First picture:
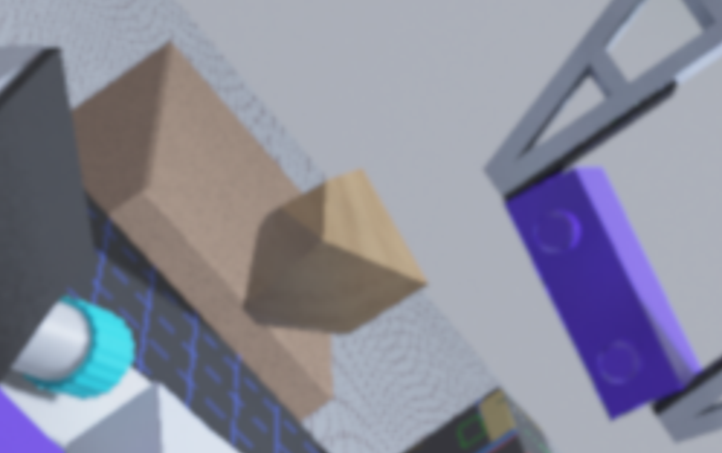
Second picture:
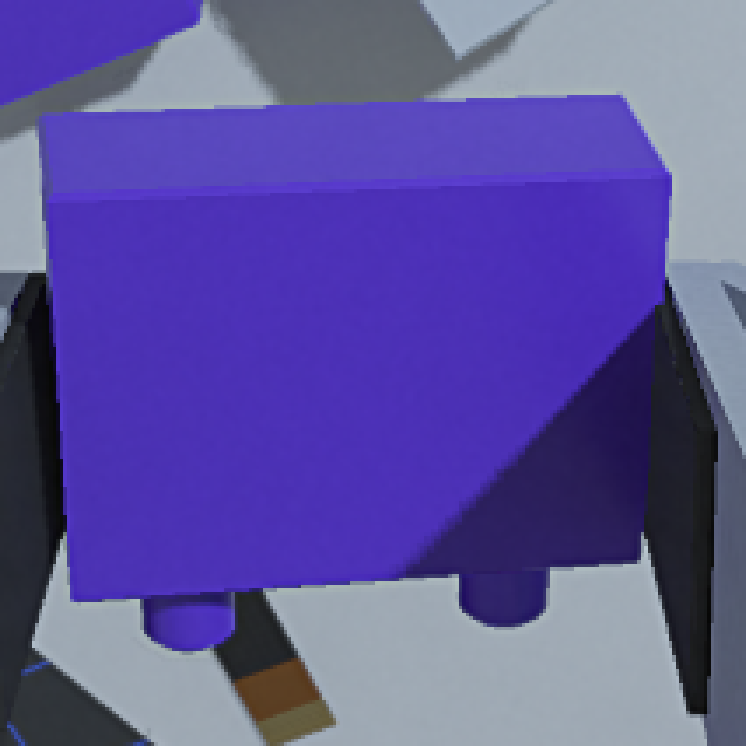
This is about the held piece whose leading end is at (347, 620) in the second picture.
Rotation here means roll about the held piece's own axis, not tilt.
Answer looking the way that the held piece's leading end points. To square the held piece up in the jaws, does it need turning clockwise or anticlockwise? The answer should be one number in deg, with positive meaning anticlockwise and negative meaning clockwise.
-8.6
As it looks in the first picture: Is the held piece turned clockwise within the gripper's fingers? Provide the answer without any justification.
yes
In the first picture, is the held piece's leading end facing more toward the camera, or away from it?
toward
